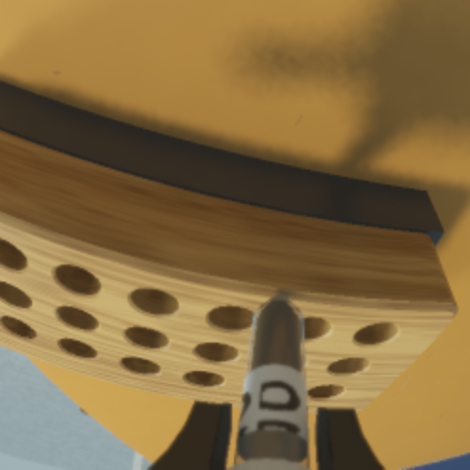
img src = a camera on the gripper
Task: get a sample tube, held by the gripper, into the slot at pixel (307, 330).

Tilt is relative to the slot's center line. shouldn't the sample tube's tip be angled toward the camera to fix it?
yes
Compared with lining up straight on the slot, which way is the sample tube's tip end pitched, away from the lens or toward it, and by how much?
Away from the lens, 22°
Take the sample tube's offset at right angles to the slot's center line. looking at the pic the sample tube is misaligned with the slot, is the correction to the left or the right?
to the right
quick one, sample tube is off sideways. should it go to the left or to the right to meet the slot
to the right
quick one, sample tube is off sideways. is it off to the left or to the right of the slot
to the left
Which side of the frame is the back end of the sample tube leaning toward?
Left
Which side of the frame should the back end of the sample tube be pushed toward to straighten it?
Right
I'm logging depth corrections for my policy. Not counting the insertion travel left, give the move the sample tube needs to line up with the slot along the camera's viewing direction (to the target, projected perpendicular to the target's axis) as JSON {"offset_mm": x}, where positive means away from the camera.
{"offset_mm": 18.7}
